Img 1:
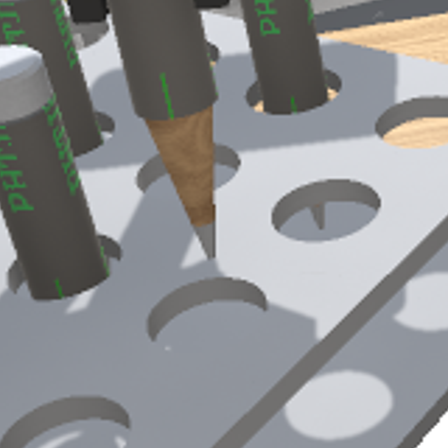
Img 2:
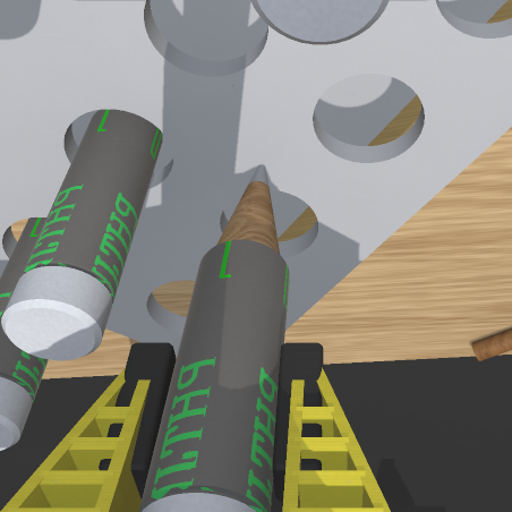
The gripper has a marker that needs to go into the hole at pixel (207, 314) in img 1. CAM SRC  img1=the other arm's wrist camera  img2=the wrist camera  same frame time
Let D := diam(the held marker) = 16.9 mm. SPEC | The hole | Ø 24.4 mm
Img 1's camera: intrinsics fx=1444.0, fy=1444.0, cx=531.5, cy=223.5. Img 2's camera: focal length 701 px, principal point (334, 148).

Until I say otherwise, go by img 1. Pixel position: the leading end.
(211, 257)

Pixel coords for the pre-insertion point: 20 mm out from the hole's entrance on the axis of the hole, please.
(185, 233)

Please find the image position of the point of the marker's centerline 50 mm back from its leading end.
(161, 37)

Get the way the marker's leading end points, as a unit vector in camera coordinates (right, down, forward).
[0.09, 0.88, 0.47]

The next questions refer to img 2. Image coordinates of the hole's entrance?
(269, 226)

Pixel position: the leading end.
(261, 167)

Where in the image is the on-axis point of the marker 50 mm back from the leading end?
(235, 331)

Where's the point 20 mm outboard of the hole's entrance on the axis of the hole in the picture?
(263, 289)

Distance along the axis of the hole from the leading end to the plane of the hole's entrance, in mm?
0.3 mm

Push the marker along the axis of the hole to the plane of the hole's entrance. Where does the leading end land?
(261, 166)

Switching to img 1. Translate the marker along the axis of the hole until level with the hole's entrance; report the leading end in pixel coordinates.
(211, 258)

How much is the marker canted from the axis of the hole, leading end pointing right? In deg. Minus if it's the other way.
-2

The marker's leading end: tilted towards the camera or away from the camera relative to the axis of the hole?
Towards

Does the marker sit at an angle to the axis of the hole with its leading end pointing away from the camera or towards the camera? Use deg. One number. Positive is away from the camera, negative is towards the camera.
-7

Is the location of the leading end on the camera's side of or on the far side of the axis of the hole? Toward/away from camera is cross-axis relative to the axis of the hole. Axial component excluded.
Far side

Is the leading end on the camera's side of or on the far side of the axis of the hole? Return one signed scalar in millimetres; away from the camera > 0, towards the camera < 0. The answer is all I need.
18.9

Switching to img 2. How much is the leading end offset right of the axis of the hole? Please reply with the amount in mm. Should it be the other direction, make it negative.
-3.4

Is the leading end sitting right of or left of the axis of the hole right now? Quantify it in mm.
Left, 3.4 mm
